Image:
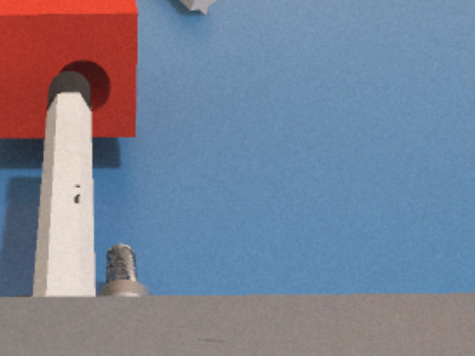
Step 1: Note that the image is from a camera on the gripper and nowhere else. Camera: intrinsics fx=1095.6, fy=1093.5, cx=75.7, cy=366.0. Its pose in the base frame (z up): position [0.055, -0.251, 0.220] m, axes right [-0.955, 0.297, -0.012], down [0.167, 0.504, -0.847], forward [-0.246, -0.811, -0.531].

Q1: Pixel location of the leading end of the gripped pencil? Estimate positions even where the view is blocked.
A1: (69, 90)
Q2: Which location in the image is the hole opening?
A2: (82, 87)
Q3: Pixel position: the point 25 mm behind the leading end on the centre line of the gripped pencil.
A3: (68, 127)
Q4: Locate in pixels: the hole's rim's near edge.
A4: (83, 59)
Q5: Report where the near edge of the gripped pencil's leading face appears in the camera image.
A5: (69, 74)
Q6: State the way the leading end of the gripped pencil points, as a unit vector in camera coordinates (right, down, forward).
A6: [0.00, -0.53, 0.85]
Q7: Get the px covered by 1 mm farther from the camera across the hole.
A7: 4.1
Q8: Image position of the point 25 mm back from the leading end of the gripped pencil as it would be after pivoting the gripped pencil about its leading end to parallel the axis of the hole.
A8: (68, 127)
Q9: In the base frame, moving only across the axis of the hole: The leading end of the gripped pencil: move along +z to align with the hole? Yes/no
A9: No
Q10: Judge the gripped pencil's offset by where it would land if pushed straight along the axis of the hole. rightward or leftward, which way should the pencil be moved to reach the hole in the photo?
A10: rightward
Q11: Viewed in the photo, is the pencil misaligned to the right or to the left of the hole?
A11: Left
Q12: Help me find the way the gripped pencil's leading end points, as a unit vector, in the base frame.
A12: [-0.30, -0.95, 0.00]
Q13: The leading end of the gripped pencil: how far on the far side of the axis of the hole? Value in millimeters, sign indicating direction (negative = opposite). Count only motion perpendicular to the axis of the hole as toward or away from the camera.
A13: -1.5
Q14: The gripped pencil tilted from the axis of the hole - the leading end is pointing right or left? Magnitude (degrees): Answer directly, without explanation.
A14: 0 degrees
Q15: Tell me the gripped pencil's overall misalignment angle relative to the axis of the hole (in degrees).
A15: 0
